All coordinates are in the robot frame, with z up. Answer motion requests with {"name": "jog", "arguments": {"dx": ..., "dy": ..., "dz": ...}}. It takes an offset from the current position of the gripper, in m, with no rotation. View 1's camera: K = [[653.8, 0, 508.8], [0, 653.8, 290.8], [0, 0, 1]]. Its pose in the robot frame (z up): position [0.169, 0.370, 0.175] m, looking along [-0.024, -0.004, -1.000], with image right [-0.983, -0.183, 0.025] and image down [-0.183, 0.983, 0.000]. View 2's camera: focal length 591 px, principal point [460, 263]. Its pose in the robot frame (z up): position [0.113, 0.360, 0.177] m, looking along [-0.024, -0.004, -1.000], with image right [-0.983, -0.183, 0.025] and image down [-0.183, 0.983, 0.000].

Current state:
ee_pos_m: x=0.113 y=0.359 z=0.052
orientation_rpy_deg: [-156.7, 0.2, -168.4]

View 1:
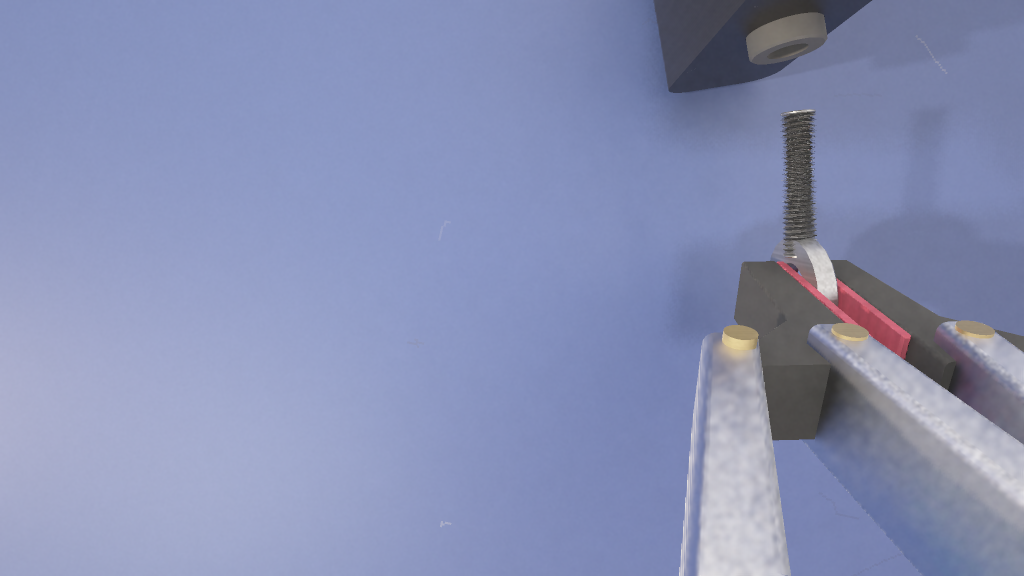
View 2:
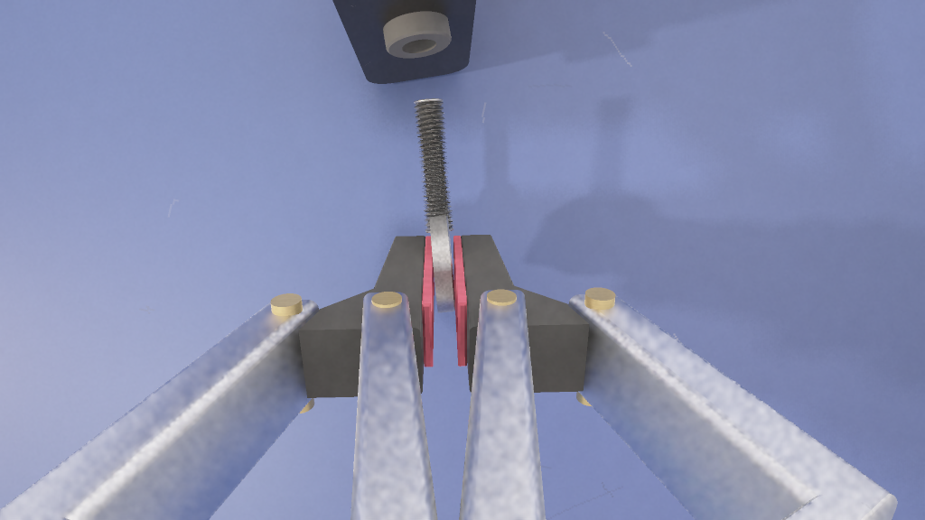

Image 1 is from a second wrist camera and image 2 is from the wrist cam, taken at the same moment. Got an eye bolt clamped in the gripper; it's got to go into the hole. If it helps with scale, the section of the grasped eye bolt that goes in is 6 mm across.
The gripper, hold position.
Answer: {"name": "jog", "arguments": {"dx": 0.000, "dy": 0.000, "dz": 0.000}}
